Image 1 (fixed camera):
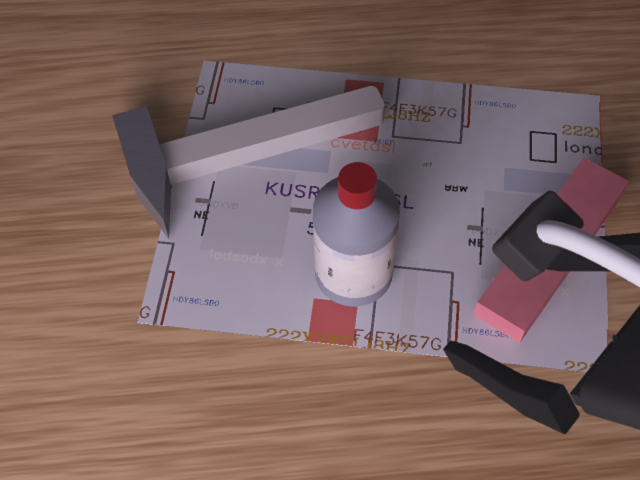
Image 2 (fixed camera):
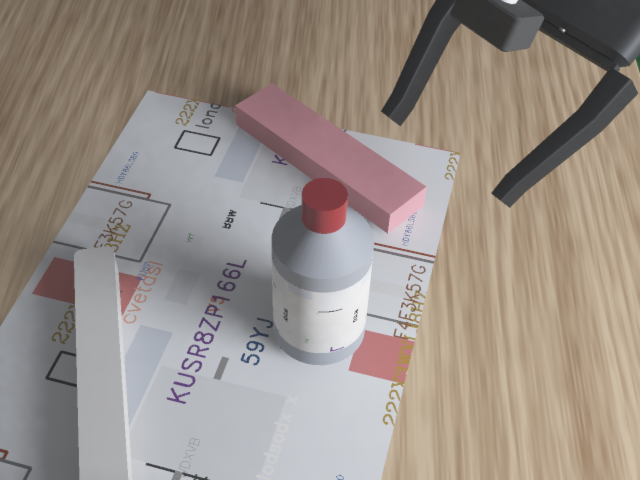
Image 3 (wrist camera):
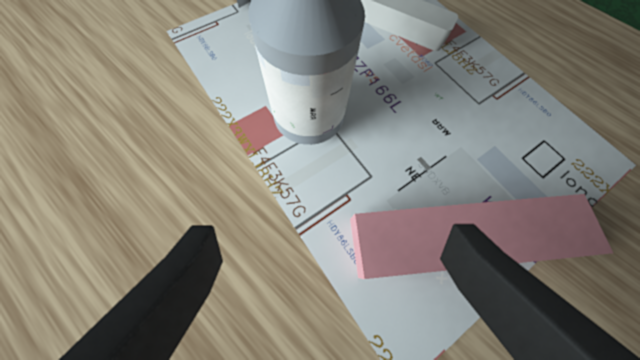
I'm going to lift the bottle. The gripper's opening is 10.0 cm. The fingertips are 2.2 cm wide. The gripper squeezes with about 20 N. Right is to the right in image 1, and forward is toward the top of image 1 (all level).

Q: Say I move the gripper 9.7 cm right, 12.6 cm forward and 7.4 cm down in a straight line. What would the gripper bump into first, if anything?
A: The bar
